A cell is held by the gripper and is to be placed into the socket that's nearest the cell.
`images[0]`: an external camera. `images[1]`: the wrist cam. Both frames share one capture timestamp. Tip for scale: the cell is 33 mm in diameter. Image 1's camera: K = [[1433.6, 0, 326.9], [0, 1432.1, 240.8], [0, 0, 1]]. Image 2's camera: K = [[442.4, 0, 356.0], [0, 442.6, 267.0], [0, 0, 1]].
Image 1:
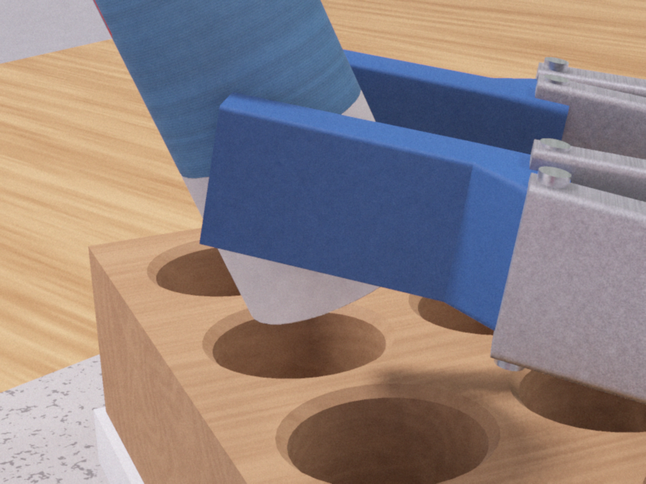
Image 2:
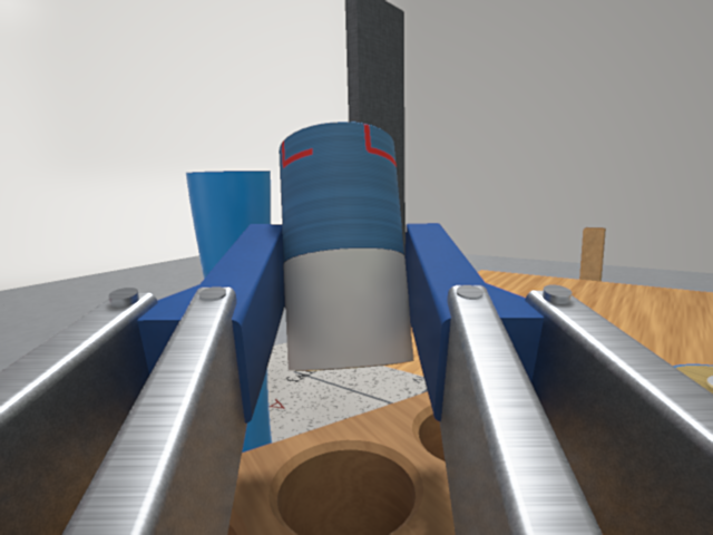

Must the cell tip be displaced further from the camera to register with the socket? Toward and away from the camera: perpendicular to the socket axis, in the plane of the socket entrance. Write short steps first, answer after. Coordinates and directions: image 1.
Image 1: leading end at x=338, y=274, socket at x=387, y=432
Image 2: leading end at x=351, y=366, socket at x=346, y=484
Let g be the gap along the axis, d the offset away from image 1's camera, and s the offset to the right in image 1
s ≈ -7.4 mm
In image 1 it looks 27.2 mm out along the axis: 0.88 g + 0.47 d + 0.01 s = 27.2
In image 2 it looks 2.5 mm across the axis (right is positive): 0.99 d + 0.11 s = 2.5
Solving: g = 29.2 mm, d = 3.3 mm
So: No
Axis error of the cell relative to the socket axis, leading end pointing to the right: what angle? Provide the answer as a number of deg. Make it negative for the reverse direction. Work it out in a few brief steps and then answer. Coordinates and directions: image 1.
Leading end at x=338, y=274
30 mm back along its center line: x=264, y=118
If it were straight, that would be at x=331, y=104
The difference has a component of 67.6 px to the left
At about 6.07 px/mm, that's 67.6 / 6.07 = 11.1 mm
Its back end leans asin(11.1 / 30) = 22° that way, so its leading end points to the right
So: 22
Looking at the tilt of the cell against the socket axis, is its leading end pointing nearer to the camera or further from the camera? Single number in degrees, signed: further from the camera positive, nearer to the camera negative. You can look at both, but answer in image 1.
-1
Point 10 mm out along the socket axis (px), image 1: x=385, y=381
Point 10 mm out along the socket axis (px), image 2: x=345, y=449
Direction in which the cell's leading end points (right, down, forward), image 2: [0.07, 0.98, -0.18]
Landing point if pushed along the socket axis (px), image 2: x=354, y=464
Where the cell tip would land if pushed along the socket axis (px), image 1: x=345, y=425
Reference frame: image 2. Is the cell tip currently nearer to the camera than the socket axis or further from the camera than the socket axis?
Further
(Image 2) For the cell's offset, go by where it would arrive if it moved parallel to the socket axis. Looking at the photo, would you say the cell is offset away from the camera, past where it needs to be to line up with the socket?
Yes
